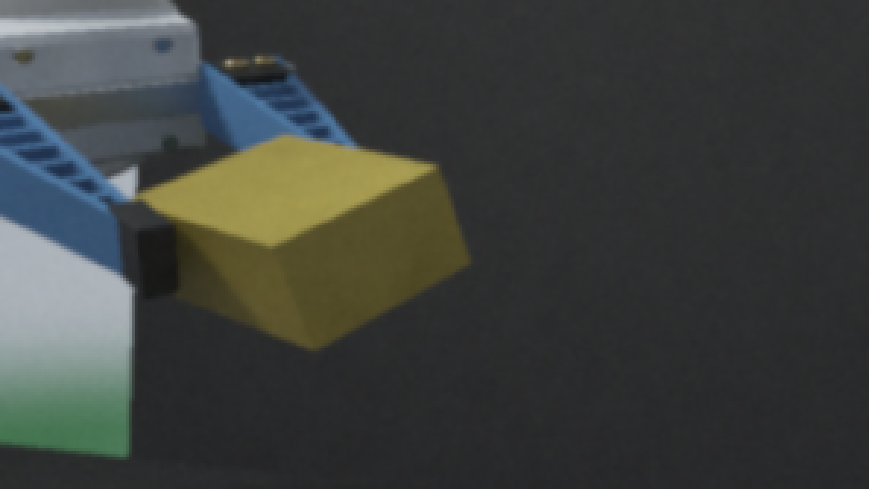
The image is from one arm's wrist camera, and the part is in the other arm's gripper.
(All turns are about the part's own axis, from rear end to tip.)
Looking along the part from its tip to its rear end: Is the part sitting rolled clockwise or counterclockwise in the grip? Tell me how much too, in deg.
14 deg counterclockwise
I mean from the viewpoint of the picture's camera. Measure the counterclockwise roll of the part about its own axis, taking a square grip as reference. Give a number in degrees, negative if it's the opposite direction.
14
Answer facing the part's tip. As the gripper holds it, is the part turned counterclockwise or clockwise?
Counterclockwise
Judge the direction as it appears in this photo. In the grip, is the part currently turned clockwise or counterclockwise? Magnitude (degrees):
14 deg counterclockwise
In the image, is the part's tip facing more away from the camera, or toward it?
Toward
